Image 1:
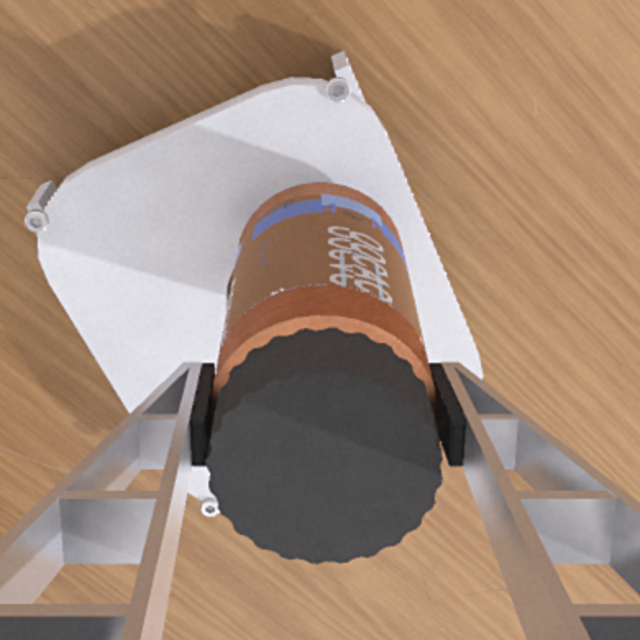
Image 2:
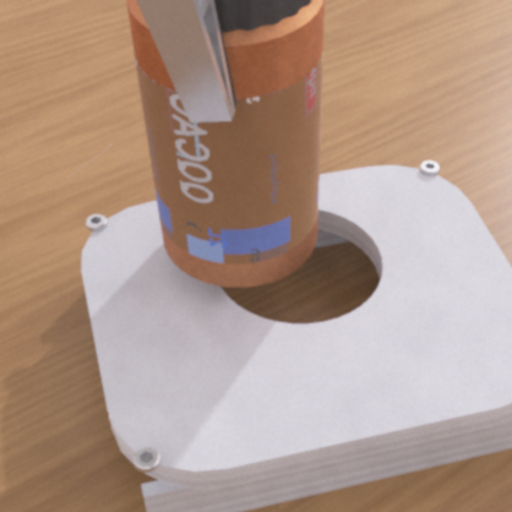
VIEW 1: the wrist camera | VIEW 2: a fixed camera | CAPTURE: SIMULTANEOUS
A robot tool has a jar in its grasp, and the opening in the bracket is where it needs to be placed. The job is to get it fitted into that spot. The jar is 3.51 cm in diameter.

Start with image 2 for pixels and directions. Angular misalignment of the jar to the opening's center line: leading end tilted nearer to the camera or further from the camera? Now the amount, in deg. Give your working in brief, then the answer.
Leading end at [240, 237]
50 mm back along its center line: [228, 39]
If it were straight, that would be at [233, 35]
The difference has a component of 4.3 px nearer to the camera
At about 2.84 px/mm, that's 4.3 / 2.84 = 1.5 mm
Its tail end leans asin(1.5 / 50) = 2° that way, so its leading end points further from the camera
=> further, 2°
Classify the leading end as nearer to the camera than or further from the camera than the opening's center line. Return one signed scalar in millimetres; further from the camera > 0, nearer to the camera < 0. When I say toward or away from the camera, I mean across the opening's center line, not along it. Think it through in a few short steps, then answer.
Image 2: leading end at [240, 237], opening at [298, 262]
Image 1: leading end at [319, 256], opening at [312, 304]
Let g be the gap along the axis, d the offset away from image 2's camera, and s the offset to the right in image 2
s ≈ -13.3 mm
In image 2 it looks 5.1 mm out along the axis: 0.73 g + 0.68 d + 0.03 s = 5.1
In image 1 it looks 2.4 mm across the axis (right is positive): 1.0 d + 0.09 s = 2.4
Solving: g = 4.2 mm, d = 3.6 mm
=> +3.6
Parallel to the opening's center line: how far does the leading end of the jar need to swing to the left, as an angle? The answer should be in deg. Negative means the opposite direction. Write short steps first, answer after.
Leading end at [240, 237]
50 mm back along its center line: [228, 39]
If it were straight, that would be at [233, 35]
The difference has a component of 4.5 px to the left
At about 5.4 px/mm, that's 4.5 / 5.4 = 0.8 mm
Its tail end leans asin(0.8 / 50) = 1° that way, so its leading end points to the right
=> +1
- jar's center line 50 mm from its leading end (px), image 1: [322, 382]
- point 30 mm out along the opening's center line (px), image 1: [317, 376]
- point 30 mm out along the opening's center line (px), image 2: [302, 154]
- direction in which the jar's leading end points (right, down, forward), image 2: [-0.01, 0.62, 0.78]
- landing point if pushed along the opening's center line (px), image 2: [241, 251]
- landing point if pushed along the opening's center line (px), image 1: [319, 248]
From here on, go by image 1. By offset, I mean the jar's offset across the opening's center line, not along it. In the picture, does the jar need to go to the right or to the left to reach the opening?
It needs to go to the left.
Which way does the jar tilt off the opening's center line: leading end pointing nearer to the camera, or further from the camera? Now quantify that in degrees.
further, 1°
